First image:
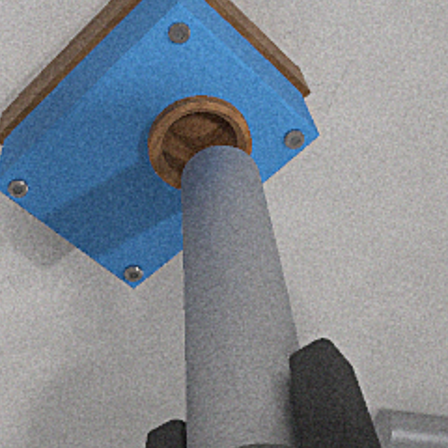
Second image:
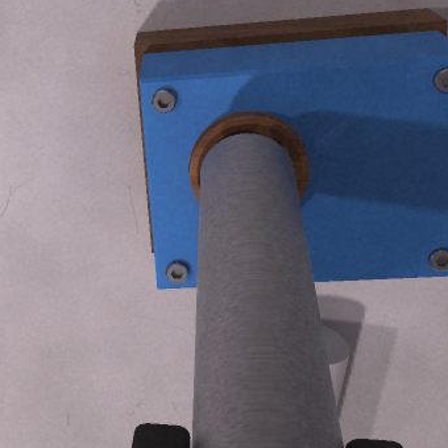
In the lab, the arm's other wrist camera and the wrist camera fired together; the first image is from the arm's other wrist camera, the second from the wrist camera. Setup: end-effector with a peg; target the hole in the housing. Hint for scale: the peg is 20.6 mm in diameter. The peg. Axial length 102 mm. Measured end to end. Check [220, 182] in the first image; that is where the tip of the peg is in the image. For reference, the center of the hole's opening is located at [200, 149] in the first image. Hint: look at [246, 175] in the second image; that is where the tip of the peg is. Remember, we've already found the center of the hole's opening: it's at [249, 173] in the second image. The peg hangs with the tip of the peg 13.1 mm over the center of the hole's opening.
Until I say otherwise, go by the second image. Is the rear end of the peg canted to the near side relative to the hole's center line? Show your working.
Tip at [246, 175]
50 mm back along its center line: [256, 308]
If it were straight, that would be at [268, 279]
The difference has a component of 27.9 px to the far side
At about 5.27 px/mm, that's 27.9 / 5.27 = 5.3 mm
Its rear end leans asin(5.3 / 50) = 6° that way, so its tip points to the near side
Answer: no
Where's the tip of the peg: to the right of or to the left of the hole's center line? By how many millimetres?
left, 0.7 mm
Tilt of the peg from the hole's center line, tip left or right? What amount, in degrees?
right, 4 degrees
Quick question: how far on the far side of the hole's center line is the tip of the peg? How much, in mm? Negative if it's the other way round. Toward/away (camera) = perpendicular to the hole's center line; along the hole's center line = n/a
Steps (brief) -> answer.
The second image: tip at [246, 175], hole at [249, 173]
The first image: tip at [220, 182], hole at [200, 149]
Let g be the gap along the axis, d the offset away from the second image's camera, and s the offset to the right in the second image
s ≈ -0.7 mm
In the second image it looks 0.3 mm out along the axis: 0.36 g + 0.93 d = 0.3
In the first image it looks 9.1 mm out along the axis: 0.51 g - 0.62 d + 0.6 s = 9.1
Solving: g = 13.0 mm, d = -4.7 mm
Answer: -4.7
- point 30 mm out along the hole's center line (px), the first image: [211, 213]
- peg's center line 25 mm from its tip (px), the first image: [227, 230]
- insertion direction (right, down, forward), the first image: [0.03, -0.50, 0.86]
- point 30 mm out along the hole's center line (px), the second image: [260, 224]
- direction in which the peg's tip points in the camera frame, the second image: [0.14, -0.44, 0.89]
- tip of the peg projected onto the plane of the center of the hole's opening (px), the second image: [242, 156]
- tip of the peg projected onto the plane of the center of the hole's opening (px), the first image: [215, 155]
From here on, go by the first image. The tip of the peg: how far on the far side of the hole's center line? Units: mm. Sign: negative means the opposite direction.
2.9
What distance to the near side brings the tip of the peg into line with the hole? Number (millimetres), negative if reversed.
2.9
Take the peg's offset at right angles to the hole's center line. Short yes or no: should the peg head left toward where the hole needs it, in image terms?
Yes
